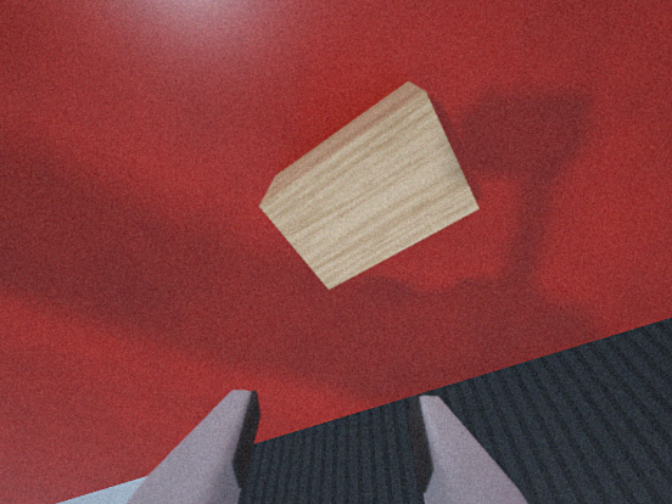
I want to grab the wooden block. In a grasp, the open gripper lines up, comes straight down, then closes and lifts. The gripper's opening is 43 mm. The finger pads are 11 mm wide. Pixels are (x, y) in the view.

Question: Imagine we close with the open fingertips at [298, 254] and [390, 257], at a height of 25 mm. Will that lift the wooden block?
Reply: No
